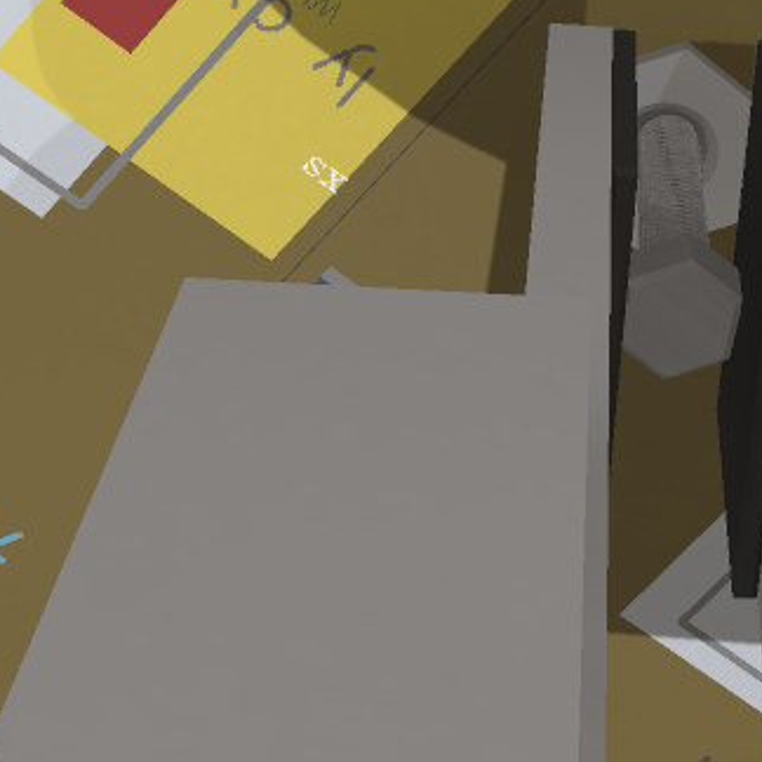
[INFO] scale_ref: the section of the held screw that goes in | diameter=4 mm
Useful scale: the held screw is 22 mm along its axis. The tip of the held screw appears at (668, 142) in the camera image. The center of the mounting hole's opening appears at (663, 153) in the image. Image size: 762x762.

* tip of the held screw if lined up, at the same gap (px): (664, 160)
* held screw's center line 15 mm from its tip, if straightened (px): (674, 261)
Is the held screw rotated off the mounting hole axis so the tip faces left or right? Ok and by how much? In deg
0°
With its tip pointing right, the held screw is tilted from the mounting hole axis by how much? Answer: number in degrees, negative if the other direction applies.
0
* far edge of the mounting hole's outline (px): (665, 192)
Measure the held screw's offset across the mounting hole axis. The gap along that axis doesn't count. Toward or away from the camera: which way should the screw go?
Away from the camera
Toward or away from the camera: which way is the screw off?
Toward the camera
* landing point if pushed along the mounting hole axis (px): (667, 135)
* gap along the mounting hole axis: 1.1 mm
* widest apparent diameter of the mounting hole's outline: 89 px
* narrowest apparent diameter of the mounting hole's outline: 80 px
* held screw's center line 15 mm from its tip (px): (674, 261)
